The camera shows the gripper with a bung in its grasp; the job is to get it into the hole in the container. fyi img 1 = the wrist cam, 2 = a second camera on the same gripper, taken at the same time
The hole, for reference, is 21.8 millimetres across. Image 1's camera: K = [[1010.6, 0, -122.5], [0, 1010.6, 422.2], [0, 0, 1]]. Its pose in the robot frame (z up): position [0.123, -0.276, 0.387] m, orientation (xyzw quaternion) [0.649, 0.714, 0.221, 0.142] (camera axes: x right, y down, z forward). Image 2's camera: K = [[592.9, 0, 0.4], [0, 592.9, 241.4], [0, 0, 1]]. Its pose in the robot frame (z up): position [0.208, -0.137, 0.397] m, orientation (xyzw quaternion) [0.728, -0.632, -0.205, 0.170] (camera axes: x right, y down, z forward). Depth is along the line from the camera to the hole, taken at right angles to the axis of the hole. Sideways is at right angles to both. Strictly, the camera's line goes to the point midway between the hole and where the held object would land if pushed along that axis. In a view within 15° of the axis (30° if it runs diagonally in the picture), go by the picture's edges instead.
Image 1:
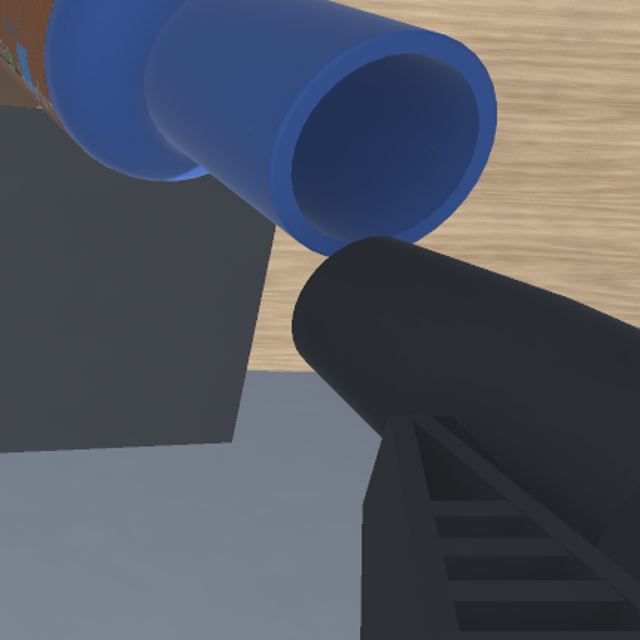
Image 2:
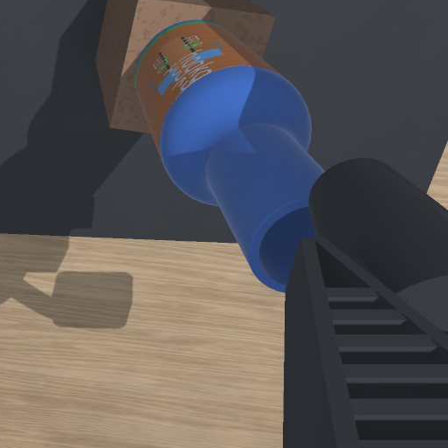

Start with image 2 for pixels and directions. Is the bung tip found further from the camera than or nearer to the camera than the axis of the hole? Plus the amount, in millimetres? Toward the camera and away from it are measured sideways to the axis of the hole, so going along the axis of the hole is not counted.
9.7 mm nearer
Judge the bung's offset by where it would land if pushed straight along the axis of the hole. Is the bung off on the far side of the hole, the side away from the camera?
No
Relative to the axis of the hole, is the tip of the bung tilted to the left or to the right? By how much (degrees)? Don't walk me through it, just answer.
5° right
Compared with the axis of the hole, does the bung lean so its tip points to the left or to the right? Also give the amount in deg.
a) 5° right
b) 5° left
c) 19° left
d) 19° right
a
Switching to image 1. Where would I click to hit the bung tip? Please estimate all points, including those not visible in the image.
x=359, y=306
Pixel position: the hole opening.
x=384, y=152
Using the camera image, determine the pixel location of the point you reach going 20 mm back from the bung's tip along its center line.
x=481, y=383
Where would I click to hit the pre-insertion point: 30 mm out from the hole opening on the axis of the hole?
x=558, y=242
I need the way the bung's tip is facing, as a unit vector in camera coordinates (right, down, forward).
[-0.21, -0.48, 0.85]
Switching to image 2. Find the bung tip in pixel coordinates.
x=354, y=197
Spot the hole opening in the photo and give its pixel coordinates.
x=309, y=247
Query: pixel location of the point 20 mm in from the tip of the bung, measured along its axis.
x=387, y=247
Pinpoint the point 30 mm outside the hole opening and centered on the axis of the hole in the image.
x=368, y=331
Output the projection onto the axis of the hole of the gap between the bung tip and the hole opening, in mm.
6.6
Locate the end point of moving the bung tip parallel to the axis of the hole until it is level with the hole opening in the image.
x=341, y=183
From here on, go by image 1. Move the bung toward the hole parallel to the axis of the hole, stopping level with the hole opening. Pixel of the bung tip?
x=332, y=284
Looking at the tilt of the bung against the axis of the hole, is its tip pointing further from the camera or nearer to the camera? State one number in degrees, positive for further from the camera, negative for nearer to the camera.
-6
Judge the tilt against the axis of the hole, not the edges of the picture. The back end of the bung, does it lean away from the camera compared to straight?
Yes
